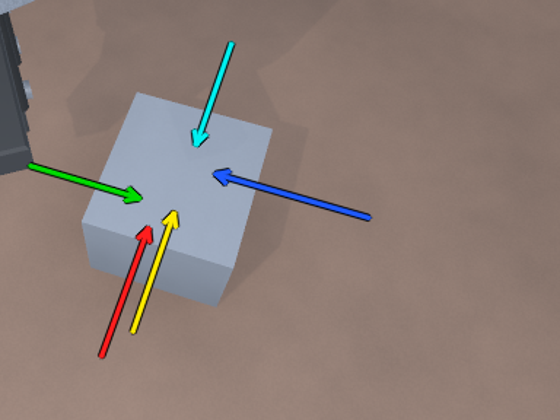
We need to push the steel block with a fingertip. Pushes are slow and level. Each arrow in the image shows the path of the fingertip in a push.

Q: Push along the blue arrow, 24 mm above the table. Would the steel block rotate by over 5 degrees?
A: Yes
